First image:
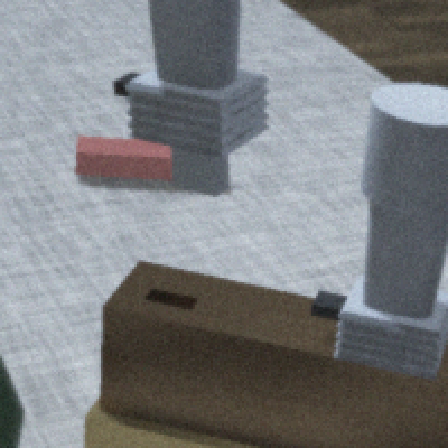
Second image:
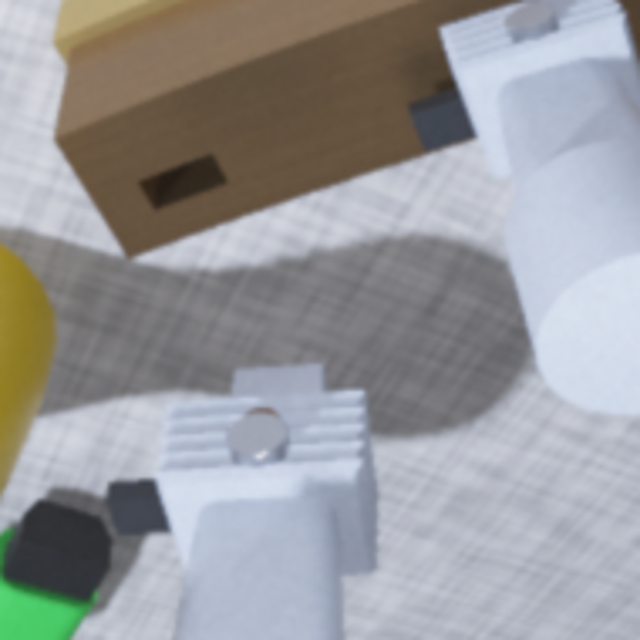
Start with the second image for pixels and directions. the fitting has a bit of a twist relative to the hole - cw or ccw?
cw

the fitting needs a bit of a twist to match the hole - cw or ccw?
ccw

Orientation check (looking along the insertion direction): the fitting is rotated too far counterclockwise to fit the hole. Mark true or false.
False

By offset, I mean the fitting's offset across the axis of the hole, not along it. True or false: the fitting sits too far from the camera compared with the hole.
True

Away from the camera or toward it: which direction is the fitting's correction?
Toward the camera.

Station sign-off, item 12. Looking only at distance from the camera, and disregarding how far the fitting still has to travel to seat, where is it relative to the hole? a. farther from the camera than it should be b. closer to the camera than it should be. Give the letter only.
a

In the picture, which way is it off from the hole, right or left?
right

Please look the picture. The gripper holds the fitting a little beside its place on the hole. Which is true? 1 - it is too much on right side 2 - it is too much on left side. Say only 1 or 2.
1

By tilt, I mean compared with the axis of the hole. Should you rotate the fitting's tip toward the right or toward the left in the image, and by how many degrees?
Toward the left, 5°

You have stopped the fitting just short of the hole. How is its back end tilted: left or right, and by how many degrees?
Left, 5°

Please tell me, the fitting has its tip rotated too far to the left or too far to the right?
Too far to the right.

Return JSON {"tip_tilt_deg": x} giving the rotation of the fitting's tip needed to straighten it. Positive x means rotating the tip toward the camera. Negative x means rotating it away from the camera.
{"tip_tilt_deg": -2}
